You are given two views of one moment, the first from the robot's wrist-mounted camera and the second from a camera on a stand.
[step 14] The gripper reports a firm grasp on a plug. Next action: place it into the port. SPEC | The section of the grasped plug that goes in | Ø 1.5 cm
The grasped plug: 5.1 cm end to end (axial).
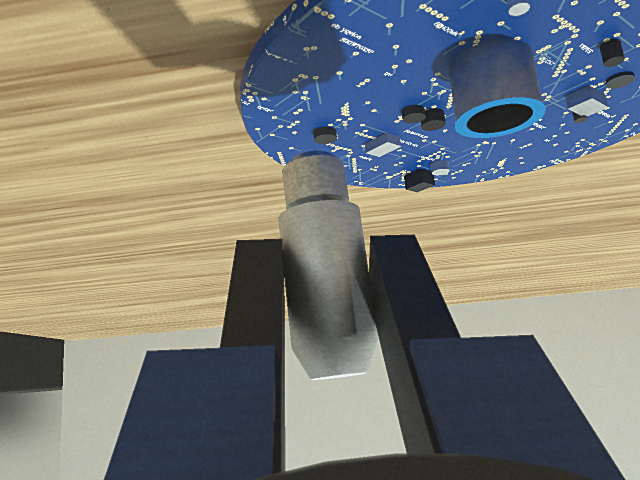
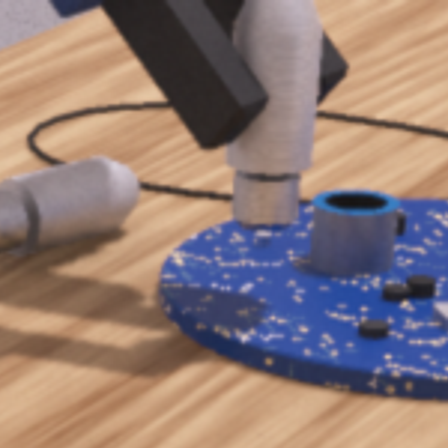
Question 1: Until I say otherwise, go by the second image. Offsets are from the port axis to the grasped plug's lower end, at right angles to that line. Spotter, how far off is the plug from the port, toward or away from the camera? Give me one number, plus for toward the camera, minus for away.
+40.2 mm
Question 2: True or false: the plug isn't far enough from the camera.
True
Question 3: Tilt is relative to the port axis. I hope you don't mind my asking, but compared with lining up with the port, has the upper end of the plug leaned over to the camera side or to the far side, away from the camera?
Far side
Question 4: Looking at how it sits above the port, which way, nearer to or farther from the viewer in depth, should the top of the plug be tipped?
Toward the viewer
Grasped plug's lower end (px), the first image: (312, 160)
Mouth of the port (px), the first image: (499, 119)
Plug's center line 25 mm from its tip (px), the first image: (324, 260)
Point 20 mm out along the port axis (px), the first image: (512, 198)
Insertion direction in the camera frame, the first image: [-0.08, -0.96, 0.25]
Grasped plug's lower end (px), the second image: (263, 226)
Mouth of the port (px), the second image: (356, 201)
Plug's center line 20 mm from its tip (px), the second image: (270, 136)
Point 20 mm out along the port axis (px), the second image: (363, 117)
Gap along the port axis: 5.4 mm
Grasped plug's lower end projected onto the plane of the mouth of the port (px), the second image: (262, 249)
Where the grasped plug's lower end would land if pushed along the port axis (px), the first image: (310, 139)
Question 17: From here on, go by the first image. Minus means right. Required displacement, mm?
-45.1 mm
